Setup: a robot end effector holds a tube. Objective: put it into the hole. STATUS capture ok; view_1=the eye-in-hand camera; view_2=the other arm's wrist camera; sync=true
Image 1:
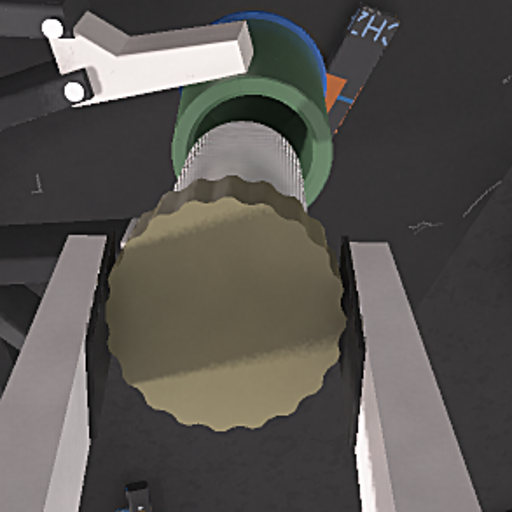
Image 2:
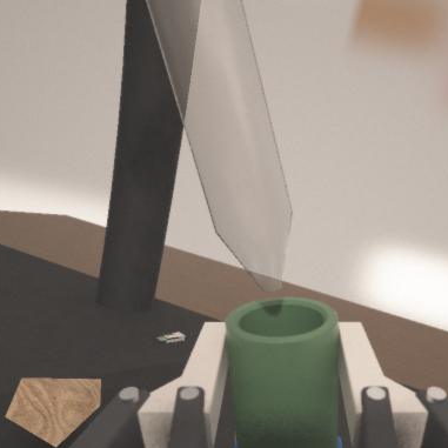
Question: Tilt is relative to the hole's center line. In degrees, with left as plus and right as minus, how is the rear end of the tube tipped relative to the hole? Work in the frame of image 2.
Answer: +11°
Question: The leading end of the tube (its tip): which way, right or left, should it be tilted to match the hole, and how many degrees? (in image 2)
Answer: Left, 11°
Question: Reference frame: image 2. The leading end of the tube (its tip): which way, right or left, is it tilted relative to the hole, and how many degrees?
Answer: Right, 11°
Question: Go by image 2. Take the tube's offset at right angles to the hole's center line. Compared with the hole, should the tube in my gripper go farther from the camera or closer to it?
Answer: It should go farther from the camera.
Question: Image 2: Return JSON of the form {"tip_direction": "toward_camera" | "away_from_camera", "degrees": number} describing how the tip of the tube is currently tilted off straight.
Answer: {"tip_direction": "toward_camera", "degrees": 2}
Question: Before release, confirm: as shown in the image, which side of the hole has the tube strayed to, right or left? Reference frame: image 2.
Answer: Left
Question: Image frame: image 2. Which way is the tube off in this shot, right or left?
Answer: It's off to the left.
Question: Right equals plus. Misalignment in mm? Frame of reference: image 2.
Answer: -2 mm
